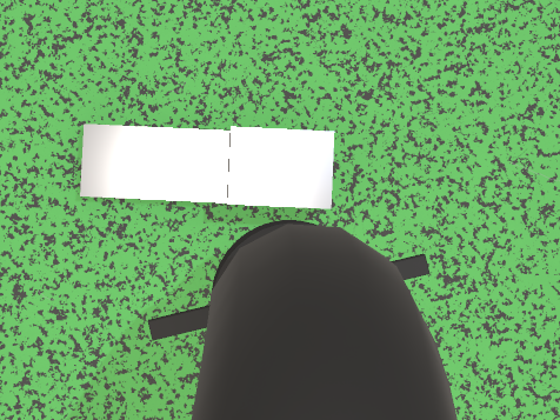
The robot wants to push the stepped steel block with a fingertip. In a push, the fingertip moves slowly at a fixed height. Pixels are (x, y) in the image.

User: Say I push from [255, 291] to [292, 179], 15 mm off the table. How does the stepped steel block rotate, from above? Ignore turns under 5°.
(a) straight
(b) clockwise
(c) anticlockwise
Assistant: c
